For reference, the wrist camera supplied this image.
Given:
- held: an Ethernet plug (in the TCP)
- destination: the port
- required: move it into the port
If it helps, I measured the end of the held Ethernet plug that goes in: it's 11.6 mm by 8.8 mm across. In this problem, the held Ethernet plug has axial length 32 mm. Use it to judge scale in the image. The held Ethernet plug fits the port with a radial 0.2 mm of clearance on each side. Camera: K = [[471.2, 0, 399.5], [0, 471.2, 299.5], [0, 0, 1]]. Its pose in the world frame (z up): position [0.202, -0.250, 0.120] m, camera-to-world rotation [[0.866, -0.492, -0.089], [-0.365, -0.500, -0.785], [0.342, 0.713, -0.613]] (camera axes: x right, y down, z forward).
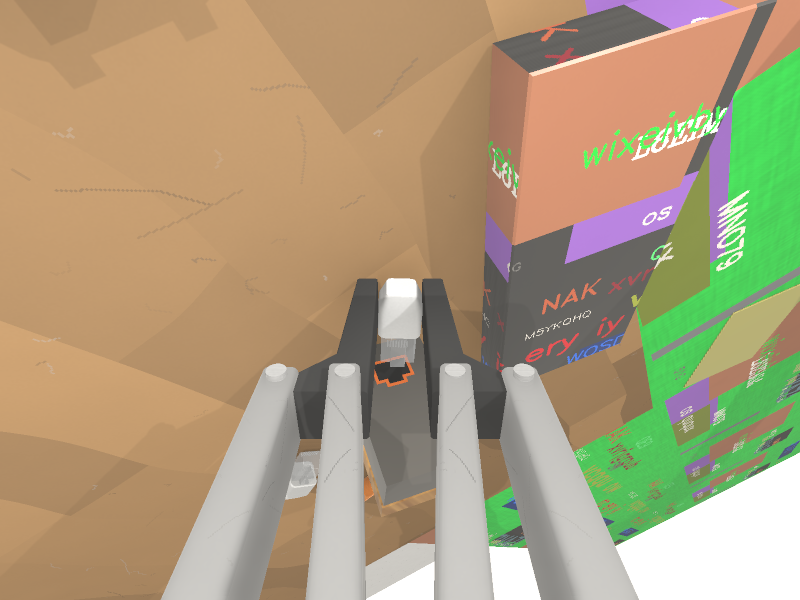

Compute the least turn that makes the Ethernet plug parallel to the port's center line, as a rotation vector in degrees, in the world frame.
[4, -2, 0]

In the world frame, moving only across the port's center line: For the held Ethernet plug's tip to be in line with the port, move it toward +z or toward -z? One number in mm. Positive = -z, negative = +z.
-0.6

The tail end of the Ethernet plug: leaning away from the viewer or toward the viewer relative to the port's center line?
away

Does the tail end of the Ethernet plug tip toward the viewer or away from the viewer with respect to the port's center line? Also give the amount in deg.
away, 4 degrees

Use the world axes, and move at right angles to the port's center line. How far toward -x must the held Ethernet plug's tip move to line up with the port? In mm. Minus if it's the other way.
1.6

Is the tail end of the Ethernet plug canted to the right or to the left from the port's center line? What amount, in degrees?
left, 2 degrees

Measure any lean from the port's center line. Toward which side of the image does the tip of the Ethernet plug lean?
Right

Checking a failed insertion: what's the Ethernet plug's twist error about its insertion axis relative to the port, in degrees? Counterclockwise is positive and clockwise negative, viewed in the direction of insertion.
-20°

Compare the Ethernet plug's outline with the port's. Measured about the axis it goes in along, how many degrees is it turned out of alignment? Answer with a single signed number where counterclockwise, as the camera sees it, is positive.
-20 degrees

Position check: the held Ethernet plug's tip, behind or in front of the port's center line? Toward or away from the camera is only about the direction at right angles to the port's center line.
behind

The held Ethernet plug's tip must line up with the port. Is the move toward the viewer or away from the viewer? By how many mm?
toward, 1.3 mm

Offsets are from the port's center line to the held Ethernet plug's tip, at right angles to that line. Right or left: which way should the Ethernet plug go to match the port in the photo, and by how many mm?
Left, 1.4 mm

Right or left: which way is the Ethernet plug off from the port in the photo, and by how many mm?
Right, 1.4 mm

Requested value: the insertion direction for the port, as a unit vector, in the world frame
[-0.46, -0.89, 0.00]

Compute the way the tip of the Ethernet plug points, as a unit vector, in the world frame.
[-0.46, -0.88, 0.08]

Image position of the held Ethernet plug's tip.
(397, 355)

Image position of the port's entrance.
(391, 368)

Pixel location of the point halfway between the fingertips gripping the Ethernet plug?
(399, 298)

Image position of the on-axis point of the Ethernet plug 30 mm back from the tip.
(401, 292)

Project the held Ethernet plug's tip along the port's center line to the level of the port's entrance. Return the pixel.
(395, 366)

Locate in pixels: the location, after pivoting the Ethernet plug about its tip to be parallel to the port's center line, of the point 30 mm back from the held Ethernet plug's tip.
(404, 297)

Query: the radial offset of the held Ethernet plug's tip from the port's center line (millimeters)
1.8 mm
